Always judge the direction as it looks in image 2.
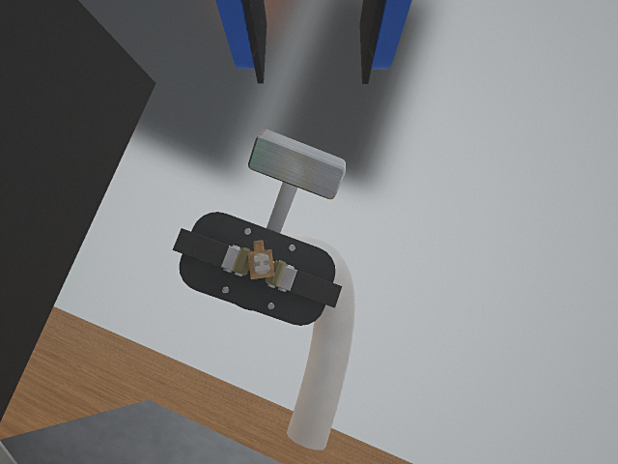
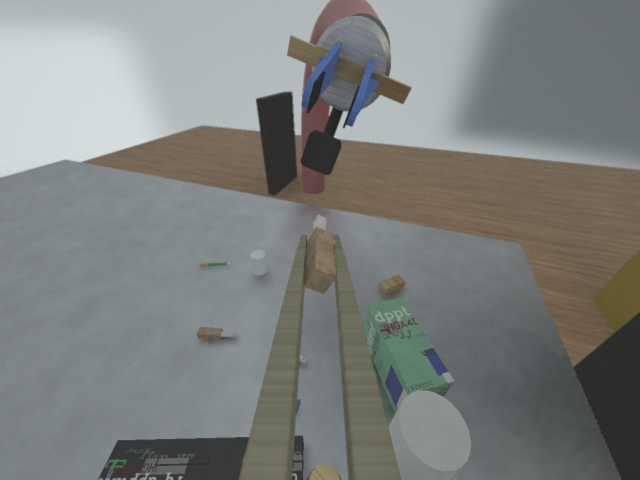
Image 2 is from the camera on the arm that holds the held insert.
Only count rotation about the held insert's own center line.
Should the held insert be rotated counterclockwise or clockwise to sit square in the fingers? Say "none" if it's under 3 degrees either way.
Counterclockwise
